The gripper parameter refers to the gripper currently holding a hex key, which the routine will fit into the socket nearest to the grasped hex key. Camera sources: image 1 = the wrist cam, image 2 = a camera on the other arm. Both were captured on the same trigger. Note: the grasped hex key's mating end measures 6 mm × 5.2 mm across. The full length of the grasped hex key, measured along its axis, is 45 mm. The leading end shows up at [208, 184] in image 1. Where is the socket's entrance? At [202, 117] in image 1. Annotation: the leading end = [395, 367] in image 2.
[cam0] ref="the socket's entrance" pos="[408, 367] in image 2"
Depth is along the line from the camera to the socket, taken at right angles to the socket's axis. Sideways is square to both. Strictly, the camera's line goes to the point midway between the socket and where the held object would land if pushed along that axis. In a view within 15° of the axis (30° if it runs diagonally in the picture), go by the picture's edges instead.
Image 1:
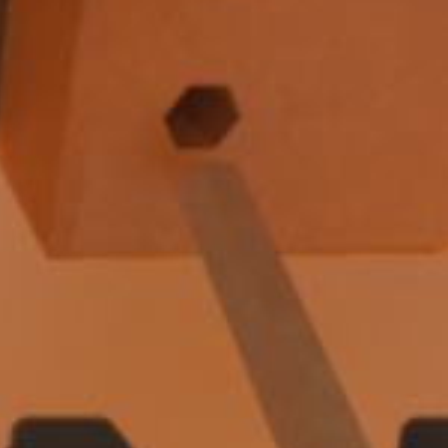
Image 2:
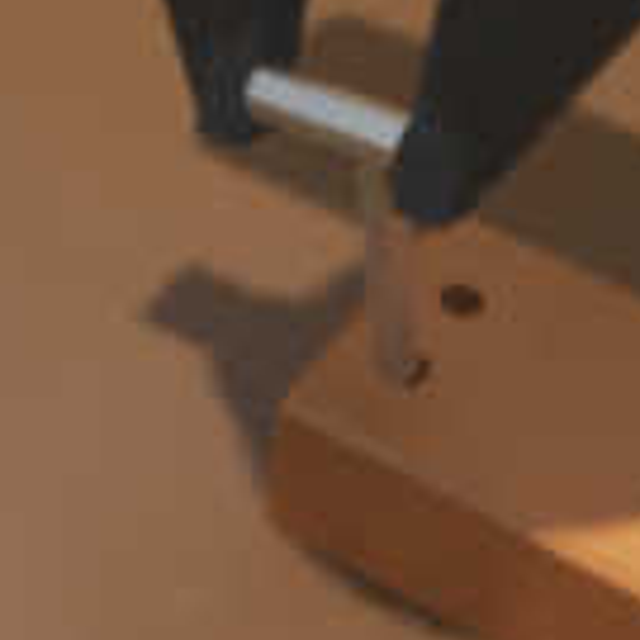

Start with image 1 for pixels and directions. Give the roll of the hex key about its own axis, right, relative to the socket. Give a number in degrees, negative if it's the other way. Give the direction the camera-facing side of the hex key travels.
0
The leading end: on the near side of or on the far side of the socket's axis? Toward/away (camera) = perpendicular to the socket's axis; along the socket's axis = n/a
far side
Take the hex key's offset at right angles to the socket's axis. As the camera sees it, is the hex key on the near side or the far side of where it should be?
the far side
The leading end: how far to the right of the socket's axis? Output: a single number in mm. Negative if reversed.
-3
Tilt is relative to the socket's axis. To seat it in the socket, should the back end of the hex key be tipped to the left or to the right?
right
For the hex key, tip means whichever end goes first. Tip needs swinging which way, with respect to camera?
Away from the camera.
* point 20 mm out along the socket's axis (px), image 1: [301, 225]
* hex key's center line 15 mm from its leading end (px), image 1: [259, 302]
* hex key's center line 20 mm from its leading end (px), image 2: [389, 266]
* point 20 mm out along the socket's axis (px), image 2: [428, 253]
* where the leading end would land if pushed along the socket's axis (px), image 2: [391, 388]
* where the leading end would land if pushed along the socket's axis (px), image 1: [192, 165]
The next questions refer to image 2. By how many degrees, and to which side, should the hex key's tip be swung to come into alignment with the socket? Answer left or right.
7 degrees, left
